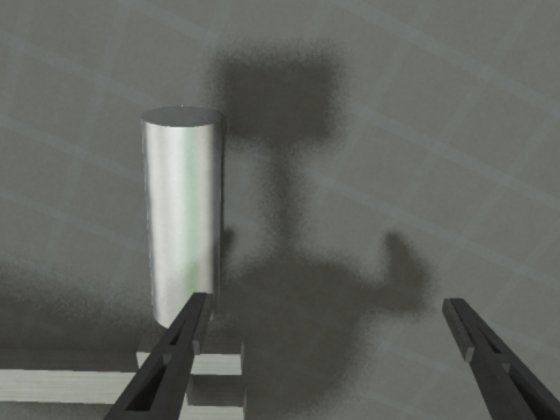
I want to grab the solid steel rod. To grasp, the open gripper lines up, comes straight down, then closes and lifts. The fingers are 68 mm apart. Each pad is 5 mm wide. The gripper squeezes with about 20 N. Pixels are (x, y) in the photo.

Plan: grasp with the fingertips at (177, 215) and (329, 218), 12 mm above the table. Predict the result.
A finger hits the solid steel rod on the way in.
